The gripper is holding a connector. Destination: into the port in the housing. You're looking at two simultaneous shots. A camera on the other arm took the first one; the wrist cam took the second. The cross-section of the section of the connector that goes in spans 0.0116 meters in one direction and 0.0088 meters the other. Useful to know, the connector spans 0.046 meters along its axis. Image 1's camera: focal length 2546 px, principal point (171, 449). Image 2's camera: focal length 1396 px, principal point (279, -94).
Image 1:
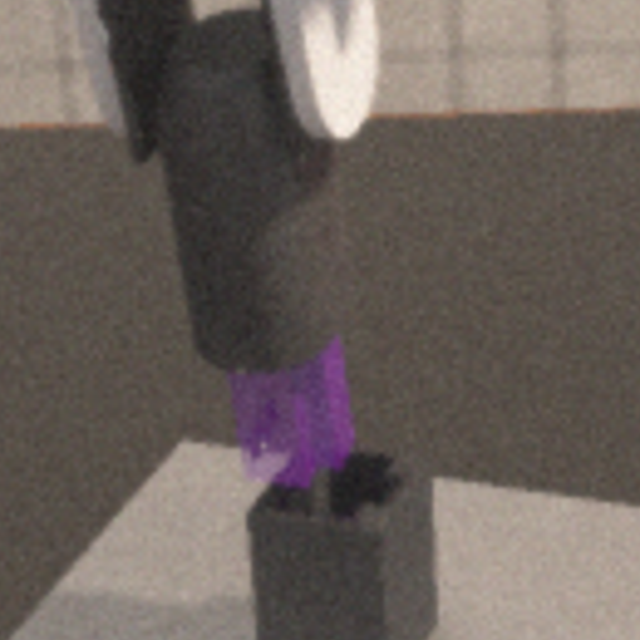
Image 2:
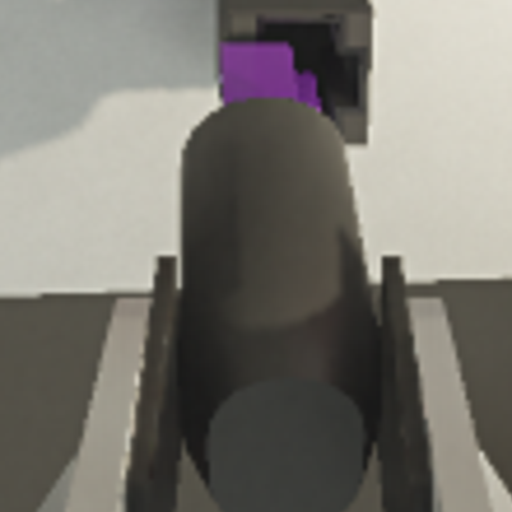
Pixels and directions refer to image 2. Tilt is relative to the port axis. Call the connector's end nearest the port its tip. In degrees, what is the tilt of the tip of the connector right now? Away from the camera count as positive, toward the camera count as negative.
-5°
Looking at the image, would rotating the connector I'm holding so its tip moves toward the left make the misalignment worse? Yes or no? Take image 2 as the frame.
No
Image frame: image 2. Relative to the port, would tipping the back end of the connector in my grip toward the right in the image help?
Yes
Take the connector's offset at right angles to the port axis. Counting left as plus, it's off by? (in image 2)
4.4 mm
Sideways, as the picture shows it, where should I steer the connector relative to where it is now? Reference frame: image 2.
Further right
